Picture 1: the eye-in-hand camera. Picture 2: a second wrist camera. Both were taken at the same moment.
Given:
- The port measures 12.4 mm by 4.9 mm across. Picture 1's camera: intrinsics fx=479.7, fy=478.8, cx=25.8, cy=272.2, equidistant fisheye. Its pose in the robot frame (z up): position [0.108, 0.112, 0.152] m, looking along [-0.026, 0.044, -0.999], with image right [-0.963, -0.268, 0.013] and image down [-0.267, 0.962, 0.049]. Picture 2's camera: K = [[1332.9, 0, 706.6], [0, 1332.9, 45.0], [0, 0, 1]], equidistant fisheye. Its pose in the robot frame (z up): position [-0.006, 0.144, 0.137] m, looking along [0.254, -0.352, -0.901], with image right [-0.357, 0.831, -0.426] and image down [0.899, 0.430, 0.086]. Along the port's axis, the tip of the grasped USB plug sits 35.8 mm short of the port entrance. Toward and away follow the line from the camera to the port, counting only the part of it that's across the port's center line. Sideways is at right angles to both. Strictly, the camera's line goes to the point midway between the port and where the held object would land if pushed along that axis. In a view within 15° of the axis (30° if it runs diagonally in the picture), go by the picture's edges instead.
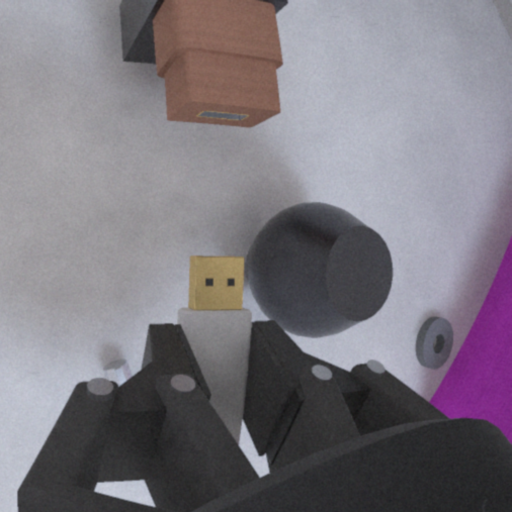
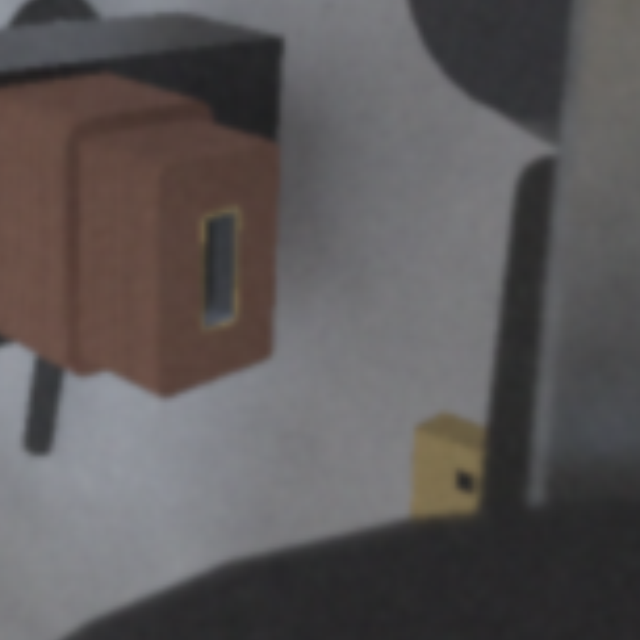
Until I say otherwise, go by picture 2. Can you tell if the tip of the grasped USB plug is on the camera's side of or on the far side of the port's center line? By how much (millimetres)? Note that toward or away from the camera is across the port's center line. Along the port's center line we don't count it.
camera's side, 5.0 mm
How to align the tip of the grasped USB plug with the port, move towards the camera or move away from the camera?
away
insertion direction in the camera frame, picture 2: [-0.90, -0.17, 0.41]
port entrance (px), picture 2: [219, 269]
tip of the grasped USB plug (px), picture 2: [425, 477]
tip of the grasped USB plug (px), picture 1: [217, 256]
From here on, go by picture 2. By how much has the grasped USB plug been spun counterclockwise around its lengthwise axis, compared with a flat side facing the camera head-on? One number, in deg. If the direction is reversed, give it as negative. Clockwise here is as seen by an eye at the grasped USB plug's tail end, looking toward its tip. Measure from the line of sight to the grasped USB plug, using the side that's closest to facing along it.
+34.1
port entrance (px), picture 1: [222, 115]
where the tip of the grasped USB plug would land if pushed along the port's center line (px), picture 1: [212, 102]
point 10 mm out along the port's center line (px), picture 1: [225, 153]
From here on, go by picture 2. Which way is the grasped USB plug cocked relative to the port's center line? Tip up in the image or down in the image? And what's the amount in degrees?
down, 0.1°
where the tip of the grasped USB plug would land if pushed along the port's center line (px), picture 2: [150, 355]
